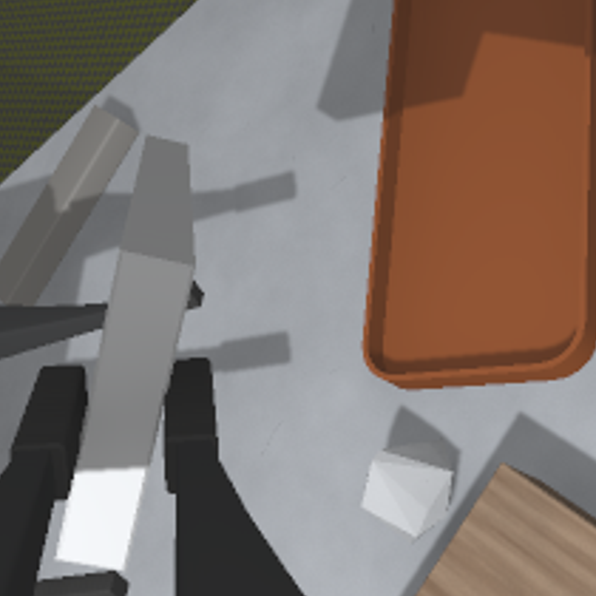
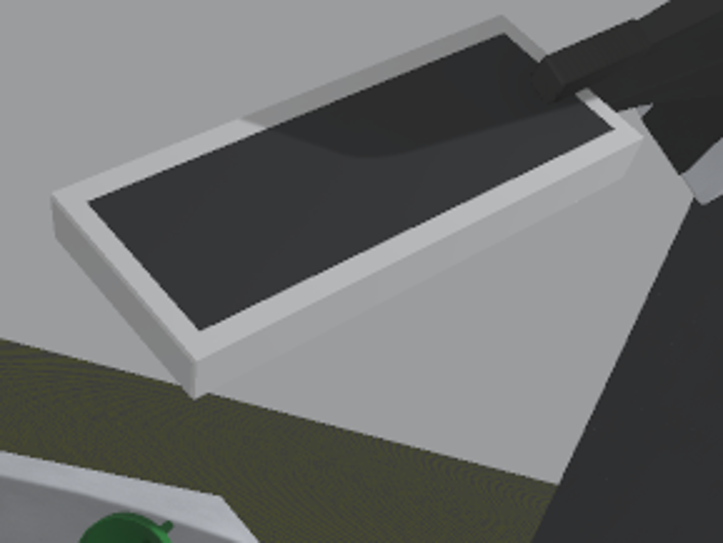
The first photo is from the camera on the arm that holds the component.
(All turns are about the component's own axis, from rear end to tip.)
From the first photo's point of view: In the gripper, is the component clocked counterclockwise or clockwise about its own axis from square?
clockwise
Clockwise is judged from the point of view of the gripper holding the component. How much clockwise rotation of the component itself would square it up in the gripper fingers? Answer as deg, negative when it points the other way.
-15.2
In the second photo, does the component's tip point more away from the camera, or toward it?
toward
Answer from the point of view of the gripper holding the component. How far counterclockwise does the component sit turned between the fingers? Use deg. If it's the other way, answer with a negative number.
-15.2
